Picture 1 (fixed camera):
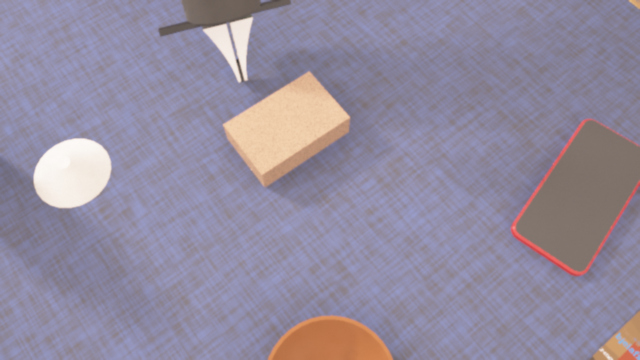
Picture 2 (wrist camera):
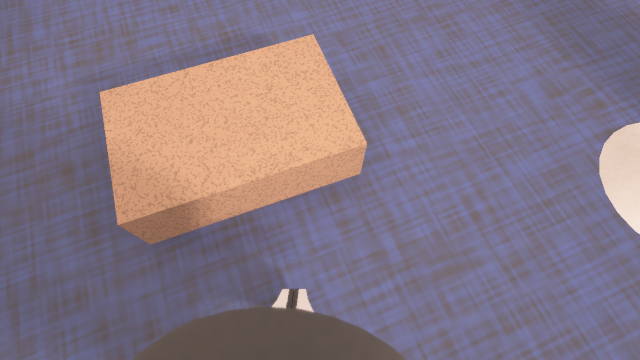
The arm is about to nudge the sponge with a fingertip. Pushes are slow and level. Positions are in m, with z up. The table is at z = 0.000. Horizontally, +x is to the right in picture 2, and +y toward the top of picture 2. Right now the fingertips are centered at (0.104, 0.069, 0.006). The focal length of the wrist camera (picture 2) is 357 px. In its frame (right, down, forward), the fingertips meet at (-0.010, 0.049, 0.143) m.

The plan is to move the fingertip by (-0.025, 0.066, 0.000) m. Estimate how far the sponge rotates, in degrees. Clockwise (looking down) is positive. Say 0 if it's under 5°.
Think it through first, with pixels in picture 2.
The push goes from (294, 302) to (246, 157).
In picture 2, it goes mostly up.
The center of mass is at (235, 134). Projected to the push's height, it's at (239, 143).
The push's line passes through the center of mass.
Pushing up, through the center of mass, slides it with almost no turn.
Answer: 0
